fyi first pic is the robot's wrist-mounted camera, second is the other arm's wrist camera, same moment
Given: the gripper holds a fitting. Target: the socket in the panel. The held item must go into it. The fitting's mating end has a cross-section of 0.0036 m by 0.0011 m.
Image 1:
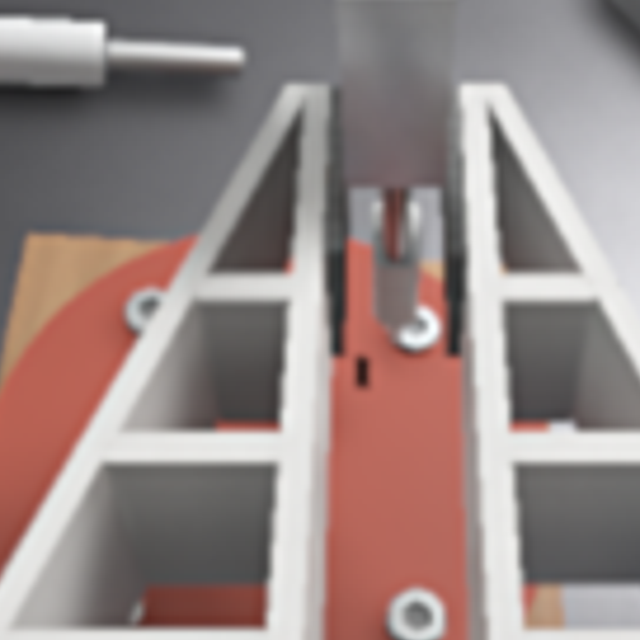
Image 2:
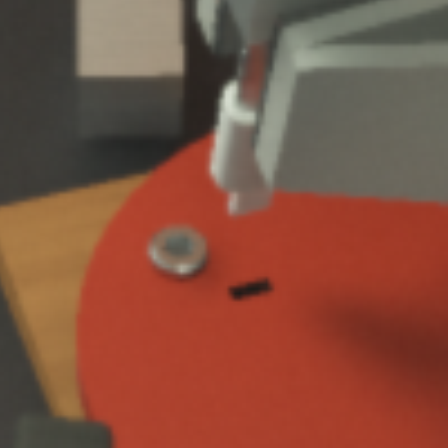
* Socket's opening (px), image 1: [362, 372]
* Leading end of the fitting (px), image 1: [395, 329]
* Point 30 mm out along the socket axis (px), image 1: [394, 206]
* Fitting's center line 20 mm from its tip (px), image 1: [395, 208]
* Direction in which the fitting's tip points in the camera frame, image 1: [0.00, 0.64, 0.77]
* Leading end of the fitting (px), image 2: [249, 207]
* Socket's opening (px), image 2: [250, 289]
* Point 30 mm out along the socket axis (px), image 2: [291, 54]
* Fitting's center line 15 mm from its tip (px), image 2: [271, 105]
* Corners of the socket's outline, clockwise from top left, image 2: [227, 287], [268, 278], [274, 291], [233, 300]
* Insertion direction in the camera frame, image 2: [0.03, 0.51, 0.86]
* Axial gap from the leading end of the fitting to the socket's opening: 8.8 mm
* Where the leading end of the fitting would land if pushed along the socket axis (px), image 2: [239, 269]
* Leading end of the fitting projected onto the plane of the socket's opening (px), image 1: [386, 372]

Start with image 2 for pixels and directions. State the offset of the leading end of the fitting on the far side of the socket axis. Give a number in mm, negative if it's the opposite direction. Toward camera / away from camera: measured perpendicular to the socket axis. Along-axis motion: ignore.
2.2

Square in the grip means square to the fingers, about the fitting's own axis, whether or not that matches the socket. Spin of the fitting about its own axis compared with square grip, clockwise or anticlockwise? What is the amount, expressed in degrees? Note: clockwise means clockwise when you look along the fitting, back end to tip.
Hard to tell from this view: probably between 28.0° clockwise and 7.0° anticlockwise. A closer look or another angle would help.

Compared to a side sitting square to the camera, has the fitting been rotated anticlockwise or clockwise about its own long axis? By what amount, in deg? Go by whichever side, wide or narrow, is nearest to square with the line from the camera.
Unclear from this view: probably between 1.0° anticlockwise and 36.0° anticlockwise. I'd look again from closer, or from another side.

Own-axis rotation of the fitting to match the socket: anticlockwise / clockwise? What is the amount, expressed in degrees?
Hard to tell from this view: probably between 17.0° clockwise and 17.0° anticlockwise. A closer look or another angle would help.

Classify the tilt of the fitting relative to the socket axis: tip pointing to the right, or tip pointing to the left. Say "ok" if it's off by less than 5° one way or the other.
ok

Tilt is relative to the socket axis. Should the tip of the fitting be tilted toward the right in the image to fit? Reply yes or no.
yes

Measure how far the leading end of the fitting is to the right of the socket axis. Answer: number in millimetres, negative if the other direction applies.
-1.4

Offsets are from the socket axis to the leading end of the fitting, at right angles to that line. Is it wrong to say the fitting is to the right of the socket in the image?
Yes

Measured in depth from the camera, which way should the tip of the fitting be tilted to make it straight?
Toward the camera

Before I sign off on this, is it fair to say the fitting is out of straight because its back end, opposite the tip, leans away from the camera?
No

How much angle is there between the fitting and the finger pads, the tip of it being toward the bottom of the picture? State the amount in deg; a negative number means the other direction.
0.0
